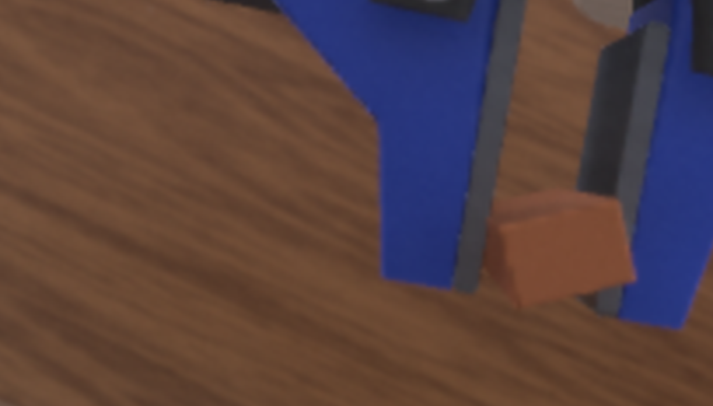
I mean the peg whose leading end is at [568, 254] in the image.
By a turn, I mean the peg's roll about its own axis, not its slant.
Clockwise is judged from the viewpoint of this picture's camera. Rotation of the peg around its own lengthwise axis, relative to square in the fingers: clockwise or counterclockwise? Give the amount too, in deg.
Counterclockwise, 23.2 degrees
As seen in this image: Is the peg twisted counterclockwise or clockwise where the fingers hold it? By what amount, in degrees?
Counterclockwise, 23.2 degrees
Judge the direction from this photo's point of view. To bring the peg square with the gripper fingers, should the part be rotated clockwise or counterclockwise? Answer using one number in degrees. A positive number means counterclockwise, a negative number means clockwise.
-23.2
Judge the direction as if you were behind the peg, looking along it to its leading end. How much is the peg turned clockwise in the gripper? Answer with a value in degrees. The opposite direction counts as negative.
+23.2
